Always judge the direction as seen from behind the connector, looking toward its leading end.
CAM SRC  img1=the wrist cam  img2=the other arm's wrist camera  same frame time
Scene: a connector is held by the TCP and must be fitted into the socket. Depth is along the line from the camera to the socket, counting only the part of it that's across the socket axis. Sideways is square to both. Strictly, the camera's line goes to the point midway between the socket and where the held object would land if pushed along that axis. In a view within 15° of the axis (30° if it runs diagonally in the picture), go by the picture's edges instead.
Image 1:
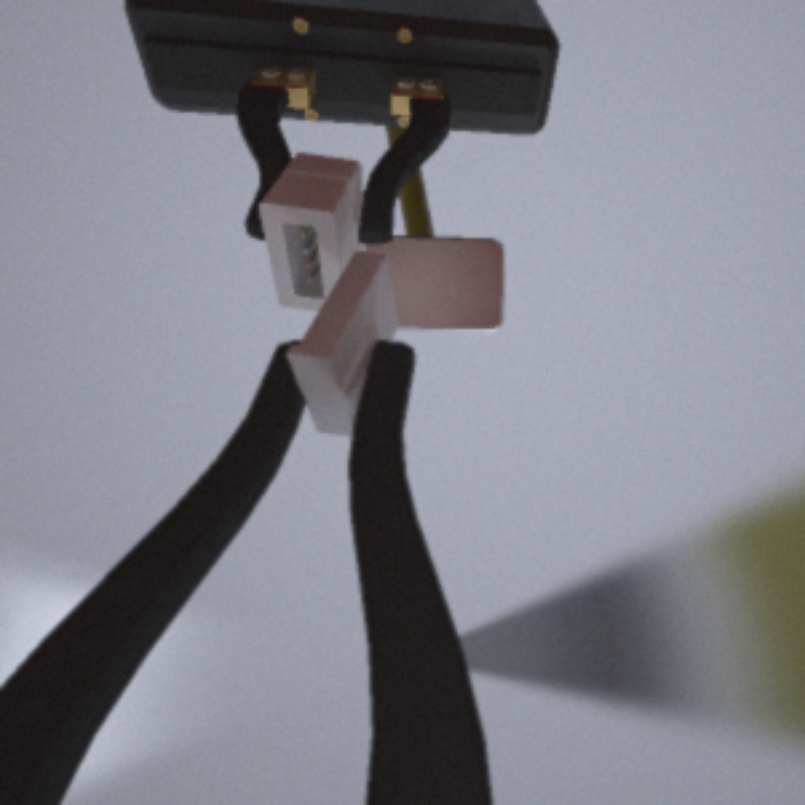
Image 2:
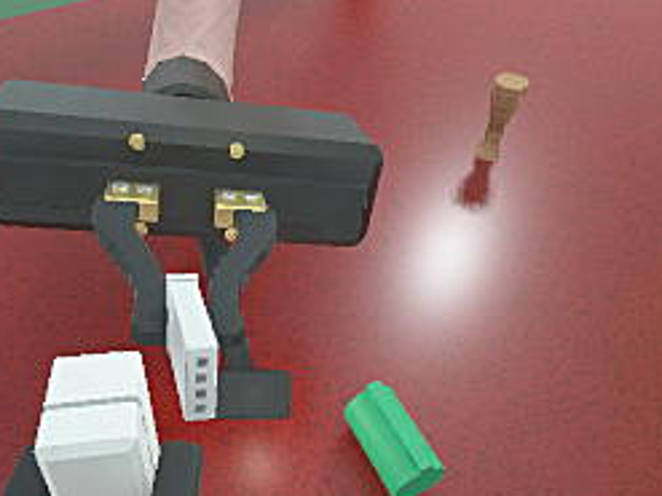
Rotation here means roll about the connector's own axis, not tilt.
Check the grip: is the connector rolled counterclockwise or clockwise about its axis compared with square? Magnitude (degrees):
0°
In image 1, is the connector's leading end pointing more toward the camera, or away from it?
Away
